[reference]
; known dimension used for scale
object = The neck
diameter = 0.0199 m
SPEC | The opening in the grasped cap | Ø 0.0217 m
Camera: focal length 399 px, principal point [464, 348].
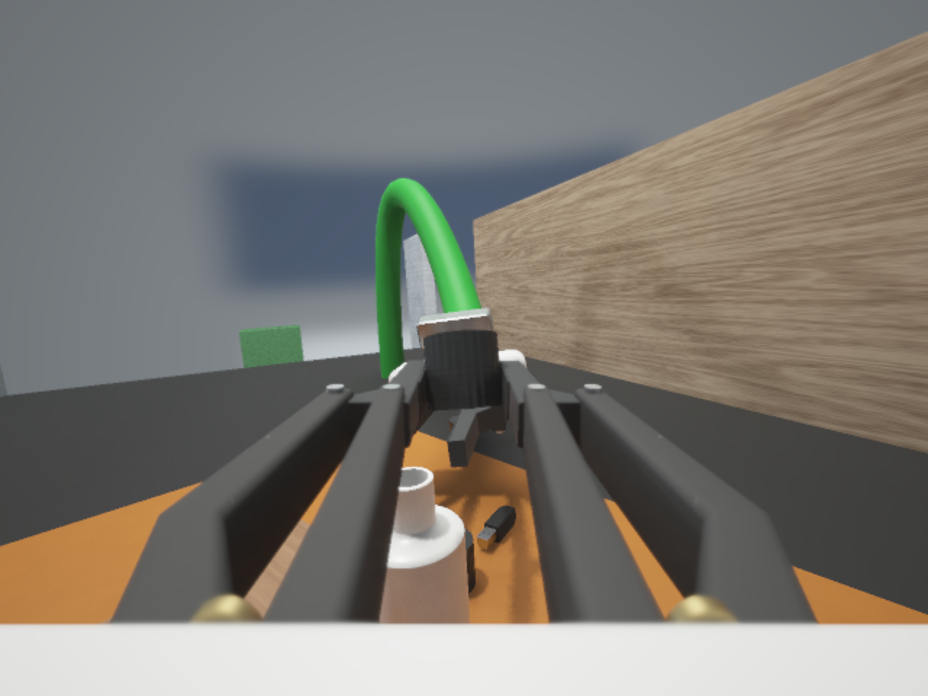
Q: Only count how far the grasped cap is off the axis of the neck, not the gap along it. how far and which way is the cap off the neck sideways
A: 23.5 mm right
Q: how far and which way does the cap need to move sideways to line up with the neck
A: 23.5 mm left
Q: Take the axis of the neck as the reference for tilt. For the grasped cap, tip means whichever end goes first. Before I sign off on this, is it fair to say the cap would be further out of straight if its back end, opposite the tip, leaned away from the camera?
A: Yes
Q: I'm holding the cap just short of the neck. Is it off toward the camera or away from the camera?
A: It's off toward the camera.
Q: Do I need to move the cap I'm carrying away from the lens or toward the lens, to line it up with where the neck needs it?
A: I need to move it away from the lens.
